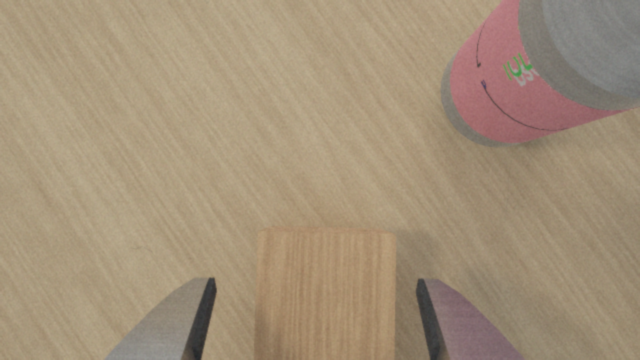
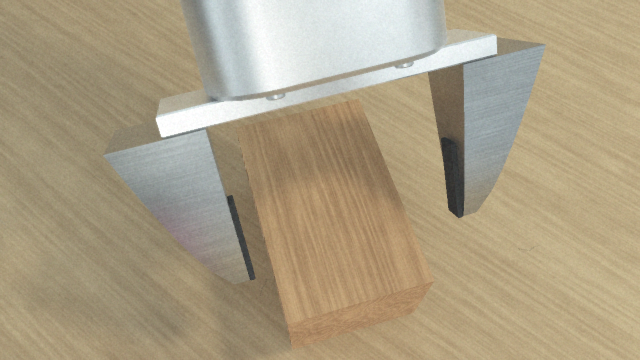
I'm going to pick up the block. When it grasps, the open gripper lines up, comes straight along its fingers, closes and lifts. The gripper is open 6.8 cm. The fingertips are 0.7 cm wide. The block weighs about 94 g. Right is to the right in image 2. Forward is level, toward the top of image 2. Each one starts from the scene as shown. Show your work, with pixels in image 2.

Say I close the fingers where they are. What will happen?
Open fingertips: (254, 273) and (453, 214)
Their height above the table: 4.8 cm
Way in: clear.
Between the pads: nothing. They close 0.6 cm short of it.
Answer: The fingers miss it, and close on air.

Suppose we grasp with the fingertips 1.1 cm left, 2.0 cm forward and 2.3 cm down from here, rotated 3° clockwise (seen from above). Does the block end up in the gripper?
Open fingertips: (233, 237) and (406, 197)
Their height above the table: 2.5 cm
Way in: clear.
The fingers overlap it by 2.4 cm from their tips.
Width at the pads: 4.9 cm
Once gripped, the pads press on it head-on.
Weight: about 94 g
Center of mass: (326, 222)
The pads can hold that.
Answer: Yes.
